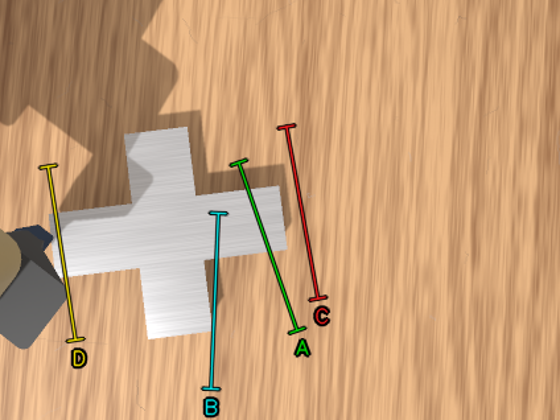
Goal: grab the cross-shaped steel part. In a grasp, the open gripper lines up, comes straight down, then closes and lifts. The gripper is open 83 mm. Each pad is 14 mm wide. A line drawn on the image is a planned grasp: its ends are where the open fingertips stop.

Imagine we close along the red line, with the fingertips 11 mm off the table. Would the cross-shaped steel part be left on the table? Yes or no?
Yes
